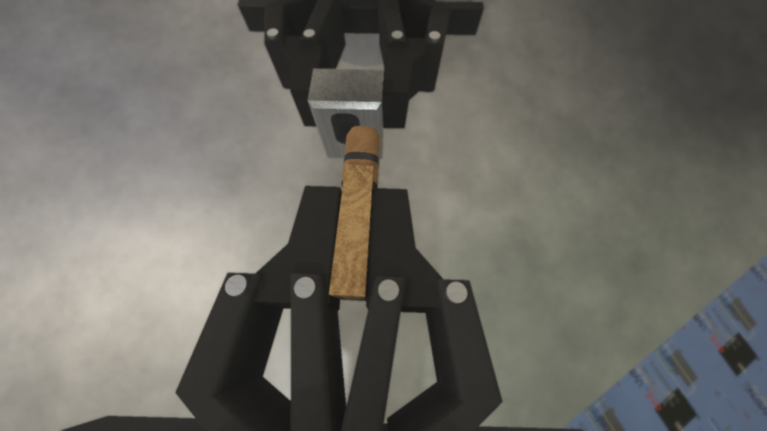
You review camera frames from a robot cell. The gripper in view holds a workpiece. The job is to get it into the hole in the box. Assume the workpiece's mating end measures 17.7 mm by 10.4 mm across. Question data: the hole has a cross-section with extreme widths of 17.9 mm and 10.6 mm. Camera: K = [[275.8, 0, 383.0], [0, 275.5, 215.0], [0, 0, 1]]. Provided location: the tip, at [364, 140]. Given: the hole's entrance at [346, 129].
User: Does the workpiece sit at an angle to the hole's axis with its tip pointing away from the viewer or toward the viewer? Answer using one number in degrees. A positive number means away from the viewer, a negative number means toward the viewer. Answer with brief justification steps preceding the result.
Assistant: If it were straight, the workpiece would be seen about 53° from end-on
It's seen about 55° from end-on
Its tail end leans 55 - 53 = 2° away from the viewer, so its tip points toward the viewer
Final answer: -2
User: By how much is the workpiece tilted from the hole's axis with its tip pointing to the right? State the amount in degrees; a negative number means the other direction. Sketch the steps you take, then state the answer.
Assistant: Tip at [364, 140]
30 mm back along its center line: [357, 228]
If it were straight, that would be at [358, 226]
The difference has a component of 1.2 px to the left
At about 3.48 px/mm, that's 1.2 / 3.48 = 0.3 mm
Its tail end leans asin(0.3 / 30) = 1° that way, so its tip points to the right
Final answer: 1
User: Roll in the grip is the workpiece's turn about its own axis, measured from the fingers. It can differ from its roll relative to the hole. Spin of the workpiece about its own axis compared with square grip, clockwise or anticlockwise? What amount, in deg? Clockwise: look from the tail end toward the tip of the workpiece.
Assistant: clockwise, 1°
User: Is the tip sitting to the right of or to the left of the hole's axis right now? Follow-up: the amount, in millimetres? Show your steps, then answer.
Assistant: Tip at [364, 140], hole at [346, 129]
Gap along the axis ≈ 14.2 mm
Pushed straight in, it lands at [367, 106]
Its miss has a component of 18.1 px to the right
Scale that way ≈ 2.75 px/mm
Offset = 18.1 / 2.75 = 6.6 mm
Final answer: right, 6.6 mm
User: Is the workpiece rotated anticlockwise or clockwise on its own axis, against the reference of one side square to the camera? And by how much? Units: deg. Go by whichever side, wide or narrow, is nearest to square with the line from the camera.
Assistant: anticlockwise, 4°
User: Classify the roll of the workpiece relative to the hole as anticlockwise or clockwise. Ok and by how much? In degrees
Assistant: clockwise, 3°
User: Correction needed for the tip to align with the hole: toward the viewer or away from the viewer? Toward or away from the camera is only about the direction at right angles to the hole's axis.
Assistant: away
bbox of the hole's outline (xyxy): [330, 113, 361, 144]
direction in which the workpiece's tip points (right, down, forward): [0.05, -0.94, 0.34]
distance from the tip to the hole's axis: 15.1 mm
